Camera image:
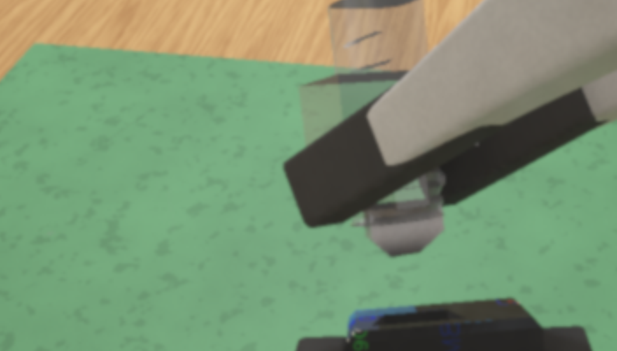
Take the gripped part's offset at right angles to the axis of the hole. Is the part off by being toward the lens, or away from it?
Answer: Away from the lens, 5.9 mm.
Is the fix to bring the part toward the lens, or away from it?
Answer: Toward the lens, 5.9 mm.
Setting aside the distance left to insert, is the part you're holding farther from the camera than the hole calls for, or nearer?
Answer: Farther
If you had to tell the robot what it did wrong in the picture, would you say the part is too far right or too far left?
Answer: I'd say it's too far left.
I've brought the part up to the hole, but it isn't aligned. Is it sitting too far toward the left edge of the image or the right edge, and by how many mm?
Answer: The left edge, 1.9 mm
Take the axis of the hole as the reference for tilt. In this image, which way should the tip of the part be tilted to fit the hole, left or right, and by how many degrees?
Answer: Left, 2 degrees
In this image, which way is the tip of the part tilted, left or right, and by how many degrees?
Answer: Right, 2 degrees
